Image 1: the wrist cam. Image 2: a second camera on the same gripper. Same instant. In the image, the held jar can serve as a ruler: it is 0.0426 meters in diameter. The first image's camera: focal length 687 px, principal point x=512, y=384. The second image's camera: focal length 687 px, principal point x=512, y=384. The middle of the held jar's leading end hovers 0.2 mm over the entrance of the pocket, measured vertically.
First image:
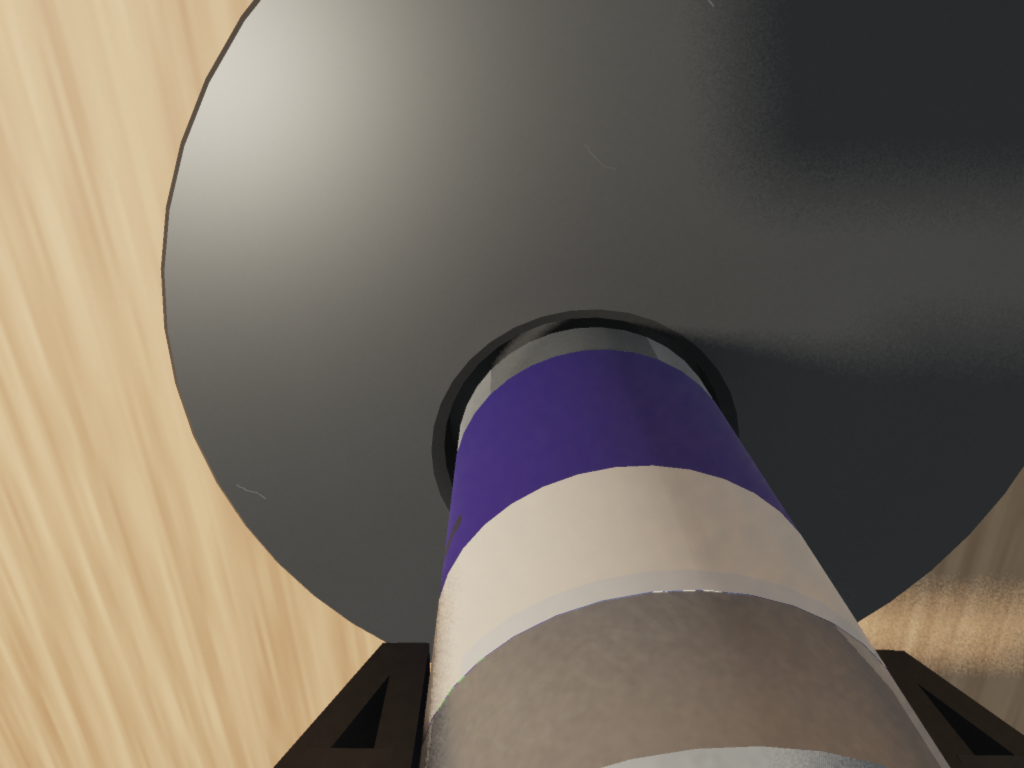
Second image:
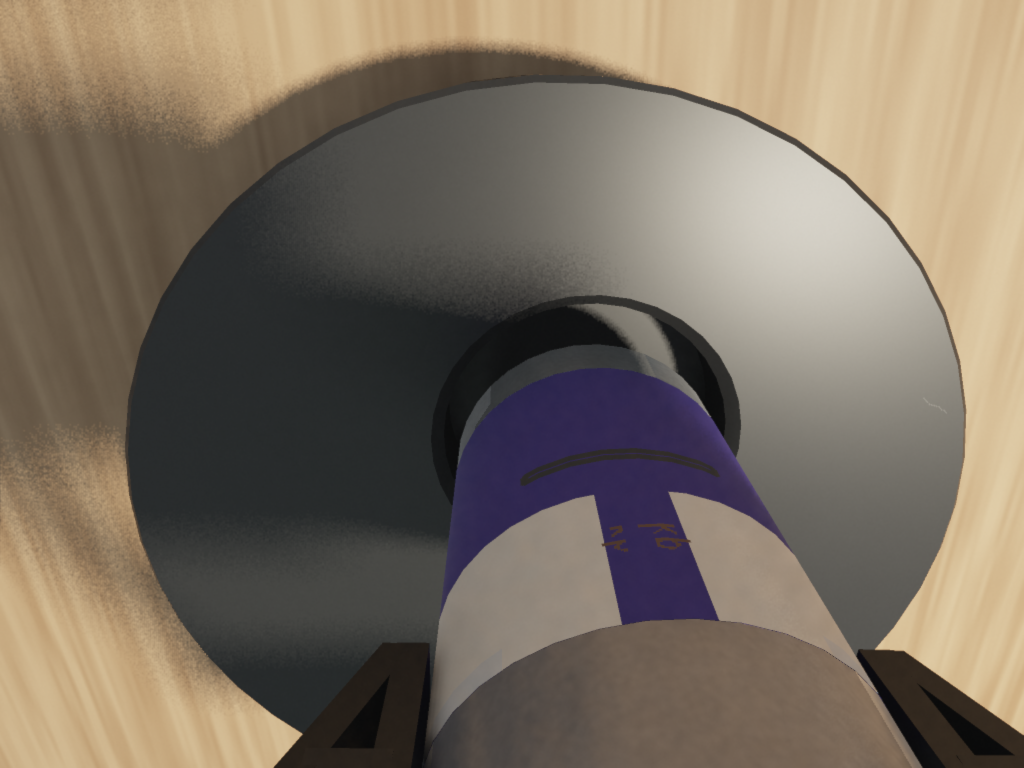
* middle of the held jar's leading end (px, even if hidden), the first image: x=586, y=443
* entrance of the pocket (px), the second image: x=585, y=444
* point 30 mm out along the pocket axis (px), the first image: x=609, y=573
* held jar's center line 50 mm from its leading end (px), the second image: x=637, y=705
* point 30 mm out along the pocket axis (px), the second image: x=612, y=559
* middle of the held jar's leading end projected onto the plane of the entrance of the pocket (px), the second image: x=584, y=457
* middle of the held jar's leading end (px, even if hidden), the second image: x=584, y=457
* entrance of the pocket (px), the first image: x=585, y=455
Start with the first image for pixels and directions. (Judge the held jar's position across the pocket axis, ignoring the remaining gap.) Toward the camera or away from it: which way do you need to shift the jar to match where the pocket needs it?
Away
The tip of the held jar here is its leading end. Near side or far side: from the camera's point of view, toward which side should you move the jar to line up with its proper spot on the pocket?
Far side
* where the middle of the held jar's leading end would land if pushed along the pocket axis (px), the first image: x=586, y=442
